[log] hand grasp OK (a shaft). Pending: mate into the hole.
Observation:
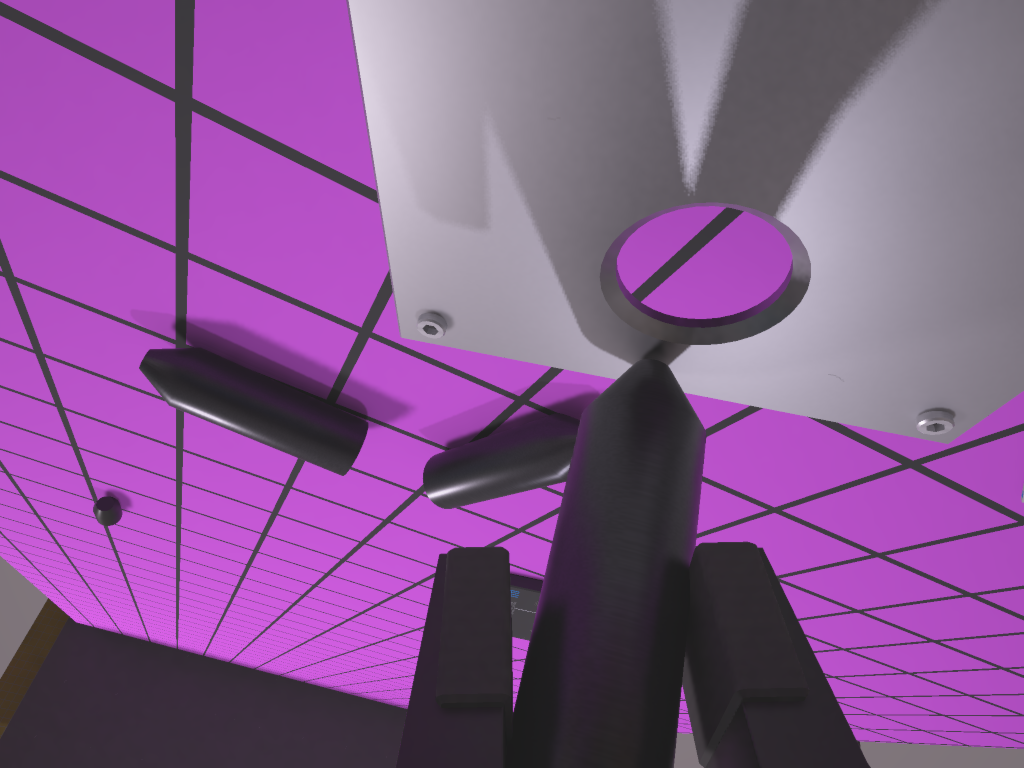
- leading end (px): [651, 371]
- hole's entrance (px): [700, 283]
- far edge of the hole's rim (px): [694, 336]
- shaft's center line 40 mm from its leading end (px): [600, 679]
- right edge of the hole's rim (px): [792, 285]
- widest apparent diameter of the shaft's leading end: 40 px
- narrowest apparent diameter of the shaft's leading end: 23 px
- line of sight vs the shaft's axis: 54°
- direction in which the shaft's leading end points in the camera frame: [0.25, -0.81, 0.53]
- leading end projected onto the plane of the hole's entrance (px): [652, 363]
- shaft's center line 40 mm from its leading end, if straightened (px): [623, 684]
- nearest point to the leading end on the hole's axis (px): [699, 290]
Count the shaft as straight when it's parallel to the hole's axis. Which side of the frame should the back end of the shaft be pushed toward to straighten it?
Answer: Right
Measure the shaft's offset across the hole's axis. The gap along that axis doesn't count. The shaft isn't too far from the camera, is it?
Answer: Yes, it is.
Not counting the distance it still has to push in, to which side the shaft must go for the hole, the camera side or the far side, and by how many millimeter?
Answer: To the camera side, 16 mm.
